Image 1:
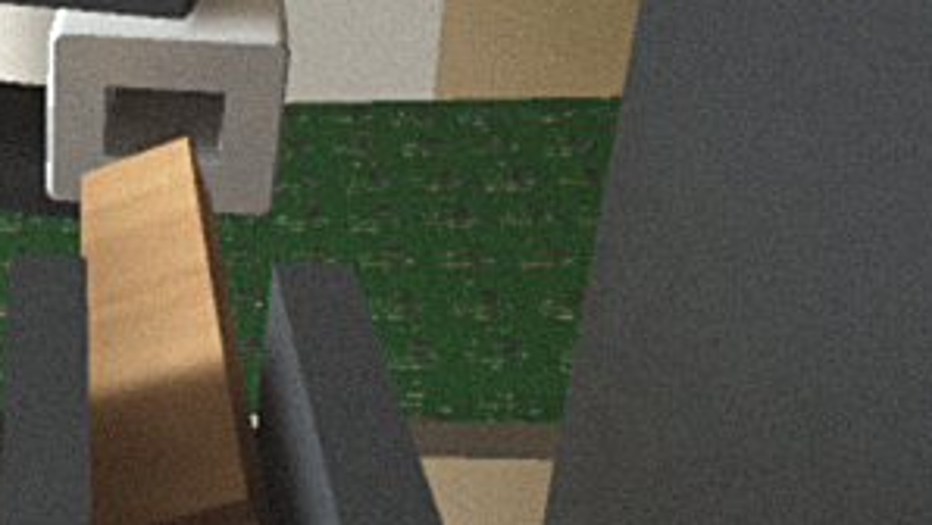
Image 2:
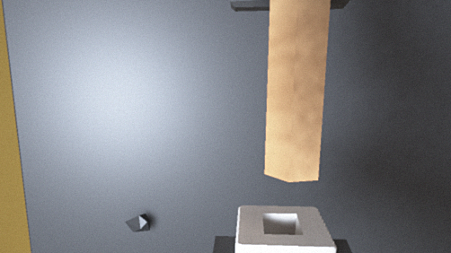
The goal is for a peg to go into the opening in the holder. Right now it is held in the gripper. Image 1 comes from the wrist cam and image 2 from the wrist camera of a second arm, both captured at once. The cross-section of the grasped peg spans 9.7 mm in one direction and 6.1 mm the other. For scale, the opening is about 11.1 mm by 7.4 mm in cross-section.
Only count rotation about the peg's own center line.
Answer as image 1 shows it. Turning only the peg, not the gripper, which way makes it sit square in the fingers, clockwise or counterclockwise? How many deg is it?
clockwise, 24°
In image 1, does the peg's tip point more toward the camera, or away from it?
away
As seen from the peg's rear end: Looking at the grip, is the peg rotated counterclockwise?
yes
